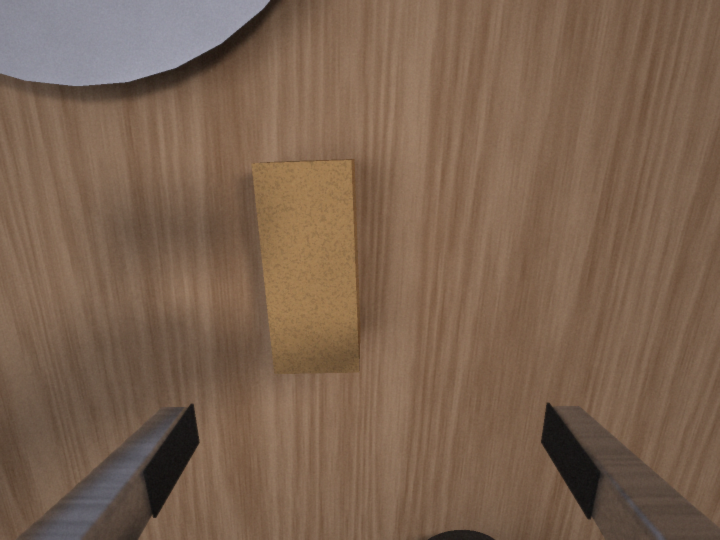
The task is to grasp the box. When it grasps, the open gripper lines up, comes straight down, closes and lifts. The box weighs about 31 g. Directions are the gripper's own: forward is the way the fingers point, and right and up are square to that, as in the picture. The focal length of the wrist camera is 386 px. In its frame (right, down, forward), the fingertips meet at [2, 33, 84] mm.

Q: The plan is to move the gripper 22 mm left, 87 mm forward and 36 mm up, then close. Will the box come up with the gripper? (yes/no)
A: yes
